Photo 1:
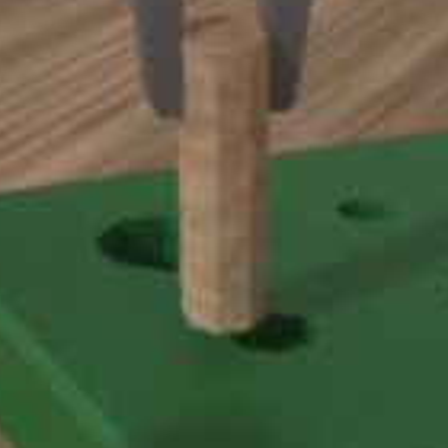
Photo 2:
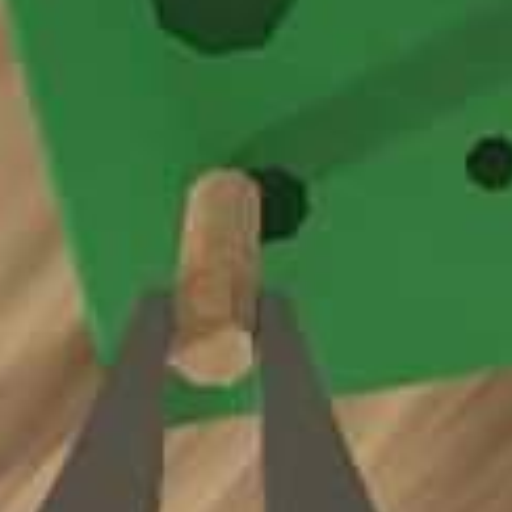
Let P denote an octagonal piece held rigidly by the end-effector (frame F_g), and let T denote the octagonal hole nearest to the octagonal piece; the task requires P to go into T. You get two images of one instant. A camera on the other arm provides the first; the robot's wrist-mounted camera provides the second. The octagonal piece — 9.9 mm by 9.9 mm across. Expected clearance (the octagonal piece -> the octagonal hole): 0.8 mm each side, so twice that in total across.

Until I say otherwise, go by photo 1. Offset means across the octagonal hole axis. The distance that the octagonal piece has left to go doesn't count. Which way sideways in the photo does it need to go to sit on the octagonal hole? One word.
right
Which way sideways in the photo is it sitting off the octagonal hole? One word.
left
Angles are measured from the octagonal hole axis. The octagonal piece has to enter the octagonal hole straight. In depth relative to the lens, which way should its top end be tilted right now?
Away from the lens
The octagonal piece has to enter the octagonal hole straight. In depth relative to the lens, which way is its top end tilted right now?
Toward the lens
